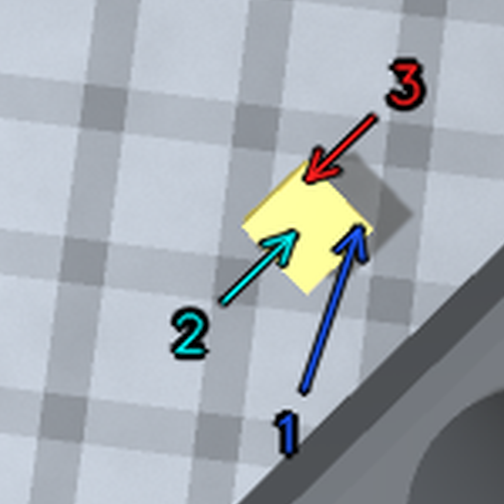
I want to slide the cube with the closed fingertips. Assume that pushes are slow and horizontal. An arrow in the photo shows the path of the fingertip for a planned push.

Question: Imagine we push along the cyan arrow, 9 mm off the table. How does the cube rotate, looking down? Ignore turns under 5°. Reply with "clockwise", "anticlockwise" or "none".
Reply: none
